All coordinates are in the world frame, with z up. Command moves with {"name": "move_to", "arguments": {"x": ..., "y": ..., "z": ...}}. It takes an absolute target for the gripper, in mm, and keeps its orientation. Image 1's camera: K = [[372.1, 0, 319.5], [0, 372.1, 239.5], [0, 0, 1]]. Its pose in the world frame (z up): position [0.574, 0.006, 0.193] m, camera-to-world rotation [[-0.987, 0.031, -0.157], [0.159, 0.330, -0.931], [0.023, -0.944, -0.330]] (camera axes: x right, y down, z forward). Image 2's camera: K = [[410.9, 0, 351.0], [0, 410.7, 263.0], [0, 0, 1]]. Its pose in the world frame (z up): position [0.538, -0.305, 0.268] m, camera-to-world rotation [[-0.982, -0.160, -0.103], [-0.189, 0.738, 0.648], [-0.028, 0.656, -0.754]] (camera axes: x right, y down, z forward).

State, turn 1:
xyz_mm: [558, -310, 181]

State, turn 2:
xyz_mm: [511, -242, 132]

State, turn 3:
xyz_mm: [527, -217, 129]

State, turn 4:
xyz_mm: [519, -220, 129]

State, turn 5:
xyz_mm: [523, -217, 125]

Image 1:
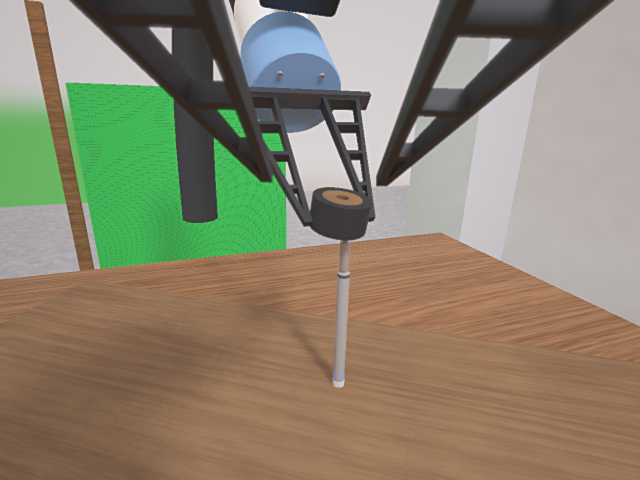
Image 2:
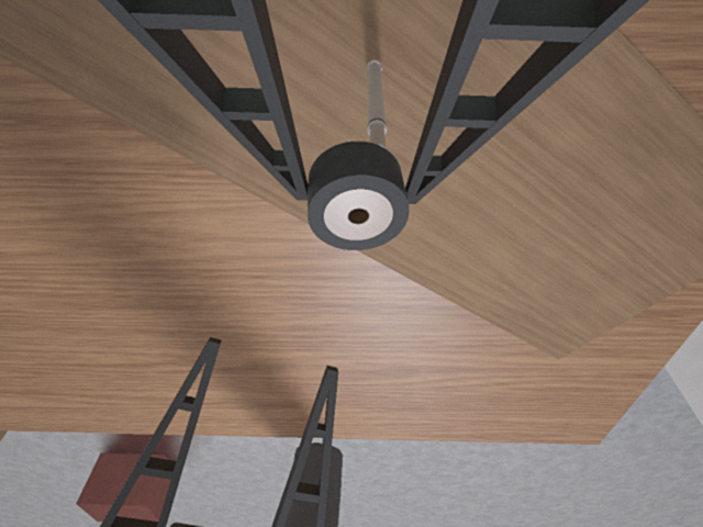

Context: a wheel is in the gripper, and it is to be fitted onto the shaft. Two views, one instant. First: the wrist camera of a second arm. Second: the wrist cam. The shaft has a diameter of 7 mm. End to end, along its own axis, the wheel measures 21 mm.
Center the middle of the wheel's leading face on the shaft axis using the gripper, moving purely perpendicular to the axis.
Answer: {"name": "move_to", "arguments": {"x": 515, "y": -225, "z": 125}}

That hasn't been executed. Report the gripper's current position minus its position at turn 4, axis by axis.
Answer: [4, 3, -4]
